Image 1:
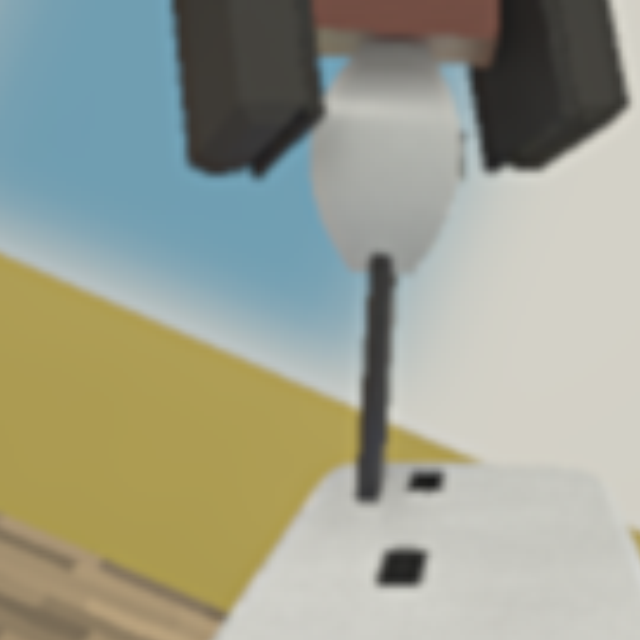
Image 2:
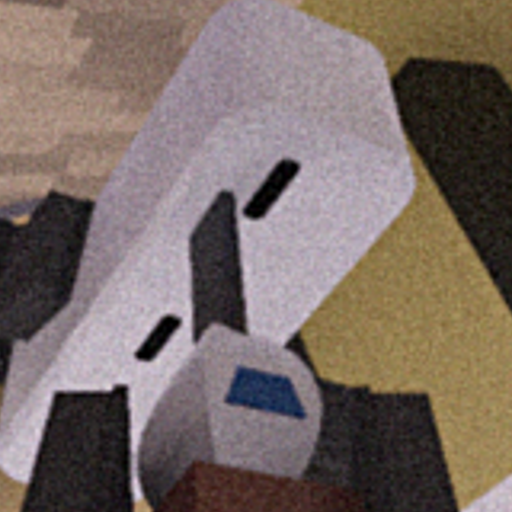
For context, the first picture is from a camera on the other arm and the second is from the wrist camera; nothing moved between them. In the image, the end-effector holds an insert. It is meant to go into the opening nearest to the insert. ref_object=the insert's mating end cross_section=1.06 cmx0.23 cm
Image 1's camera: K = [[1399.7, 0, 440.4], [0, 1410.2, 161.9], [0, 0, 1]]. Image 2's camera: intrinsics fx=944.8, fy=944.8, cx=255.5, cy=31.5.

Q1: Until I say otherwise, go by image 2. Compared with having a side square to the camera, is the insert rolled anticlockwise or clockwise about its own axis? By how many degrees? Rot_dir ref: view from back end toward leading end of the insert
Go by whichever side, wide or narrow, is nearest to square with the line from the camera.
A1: clockwise, 28.3°

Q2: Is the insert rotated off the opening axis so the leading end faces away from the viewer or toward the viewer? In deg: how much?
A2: toward, 1.2°

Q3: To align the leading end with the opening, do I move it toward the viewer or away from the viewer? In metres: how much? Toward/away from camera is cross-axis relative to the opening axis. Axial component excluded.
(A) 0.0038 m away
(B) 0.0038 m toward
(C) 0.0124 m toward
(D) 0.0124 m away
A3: B

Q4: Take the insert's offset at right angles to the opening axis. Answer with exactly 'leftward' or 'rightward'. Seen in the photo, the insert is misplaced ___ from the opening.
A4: leftward

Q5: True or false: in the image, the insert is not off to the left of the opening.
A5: False

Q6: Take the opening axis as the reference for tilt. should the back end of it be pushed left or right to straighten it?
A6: left

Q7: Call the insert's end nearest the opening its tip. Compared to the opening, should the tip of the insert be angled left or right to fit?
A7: Right.

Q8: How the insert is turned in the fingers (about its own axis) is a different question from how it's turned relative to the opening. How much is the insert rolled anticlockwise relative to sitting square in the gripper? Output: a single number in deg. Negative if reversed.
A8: -26.5

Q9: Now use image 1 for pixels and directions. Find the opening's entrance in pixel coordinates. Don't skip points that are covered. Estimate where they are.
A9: [426, 481]

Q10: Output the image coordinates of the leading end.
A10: [370, 492]

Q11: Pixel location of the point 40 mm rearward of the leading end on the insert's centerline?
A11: [396, 48]

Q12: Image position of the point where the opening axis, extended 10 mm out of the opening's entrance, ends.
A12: [428, 374]

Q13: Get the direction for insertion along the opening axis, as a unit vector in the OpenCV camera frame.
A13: [-0.02, 1.00, -0.04]

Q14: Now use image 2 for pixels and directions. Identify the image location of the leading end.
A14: [211, 215]

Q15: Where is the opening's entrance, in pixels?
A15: [270, 190]

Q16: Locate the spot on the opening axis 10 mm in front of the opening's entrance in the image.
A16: [276, 250]

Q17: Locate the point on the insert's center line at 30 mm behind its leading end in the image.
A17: [226, 432]

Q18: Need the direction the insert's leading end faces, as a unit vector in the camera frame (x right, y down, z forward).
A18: [-0.09, -0.59, 0.80]

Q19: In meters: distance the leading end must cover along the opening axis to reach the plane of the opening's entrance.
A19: 0.0002 m

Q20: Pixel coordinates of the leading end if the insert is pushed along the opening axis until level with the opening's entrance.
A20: [211, 214]

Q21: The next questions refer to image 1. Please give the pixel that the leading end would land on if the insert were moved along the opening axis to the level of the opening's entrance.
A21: [369, 494]
